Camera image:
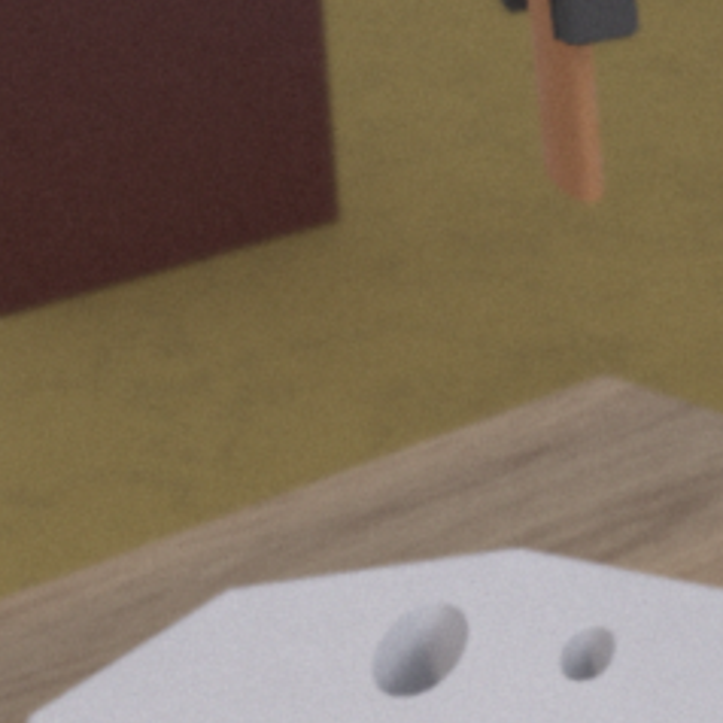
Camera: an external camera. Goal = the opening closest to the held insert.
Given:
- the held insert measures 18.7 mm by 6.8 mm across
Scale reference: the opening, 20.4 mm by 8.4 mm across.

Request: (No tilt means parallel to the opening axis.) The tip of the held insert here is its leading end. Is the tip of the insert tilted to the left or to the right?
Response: The tip is tilted to the right.
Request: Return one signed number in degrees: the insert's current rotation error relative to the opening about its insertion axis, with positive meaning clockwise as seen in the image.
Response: -26
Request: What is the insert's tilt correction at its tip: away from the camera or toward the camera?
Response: The tip needs 10° toward the camera.
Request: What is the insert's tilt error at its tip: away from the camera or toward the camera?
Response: The tip is off by 10° away from the camera.
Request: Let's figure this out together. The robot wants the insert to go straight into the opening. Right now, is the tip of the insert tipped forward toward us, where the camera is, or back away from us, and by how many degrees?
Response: Back away from us, 10 degrees.
